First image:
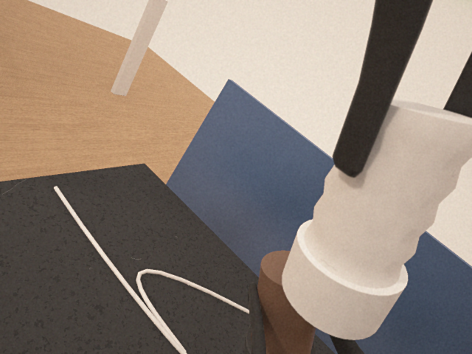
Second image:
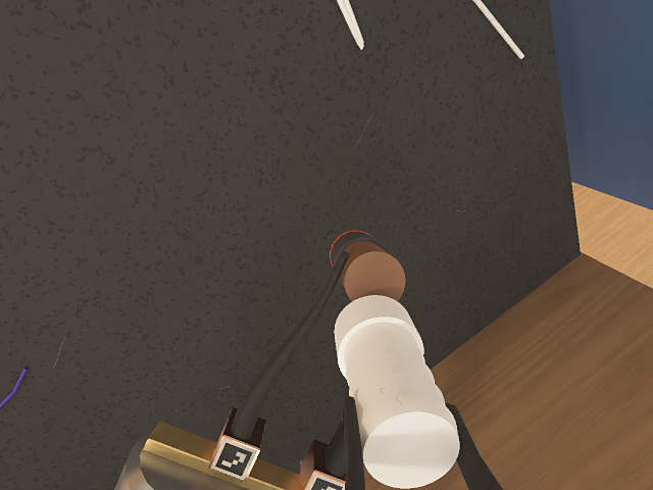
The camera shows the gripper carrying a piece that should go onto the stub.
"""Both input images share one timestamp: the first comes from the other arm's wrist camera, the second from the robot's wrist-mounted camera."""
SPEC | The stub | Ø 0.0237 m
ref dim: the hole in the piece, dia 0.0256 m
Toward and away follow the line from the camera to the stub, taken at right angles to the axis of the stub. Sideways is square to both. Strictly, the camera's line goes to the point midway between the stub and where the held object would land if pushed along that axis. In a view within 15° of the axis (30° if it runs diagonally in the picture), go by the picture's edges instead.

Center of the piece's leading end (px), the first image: (329, 292)
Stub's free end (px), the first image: (293, 268)
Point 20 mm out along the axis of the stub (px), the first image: (302, 218)
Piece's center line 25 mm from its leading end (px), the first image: (361, 226)
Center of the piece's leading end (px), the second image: (372, 330)
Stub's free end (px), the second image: (375, 281)
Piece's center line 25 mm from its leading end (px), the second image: (385, 370)
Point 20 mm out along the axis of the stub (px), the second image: (385, 294)
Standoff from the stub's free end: 3.7 mm
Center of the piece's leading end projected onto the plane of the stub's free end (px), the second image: (371, 326)
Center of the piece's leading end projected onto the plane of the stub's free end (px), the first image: (327, 302)
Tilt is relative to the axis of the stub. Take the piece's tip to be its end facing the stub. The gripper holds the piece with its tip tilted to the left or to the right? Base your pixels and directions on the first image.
The tip is tilted to the left.
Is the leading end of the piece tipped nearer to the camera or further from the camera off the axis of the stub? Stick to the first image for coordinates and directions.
Further
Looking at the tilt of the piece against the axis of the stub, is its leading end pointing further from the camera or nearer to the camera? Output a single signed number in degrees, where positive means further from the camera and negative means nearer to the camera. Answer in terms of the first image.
7
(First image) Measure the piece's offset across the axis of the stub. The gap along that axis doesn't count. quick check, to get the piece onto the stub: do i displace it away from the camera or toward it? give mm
away from the camera, 12.9 mm
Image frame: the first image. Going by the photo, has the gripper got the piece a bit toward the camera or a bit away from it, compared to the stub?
A bit toward the camera, 12.9 mm.
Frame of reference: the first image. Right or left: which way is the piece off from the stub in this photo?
It's off to the right.
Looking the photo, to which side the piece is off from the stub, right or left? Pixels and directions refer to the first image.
Right
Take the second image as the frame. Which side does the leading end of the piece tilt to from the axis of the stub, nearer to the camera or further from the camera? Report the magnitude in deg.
10° nearer
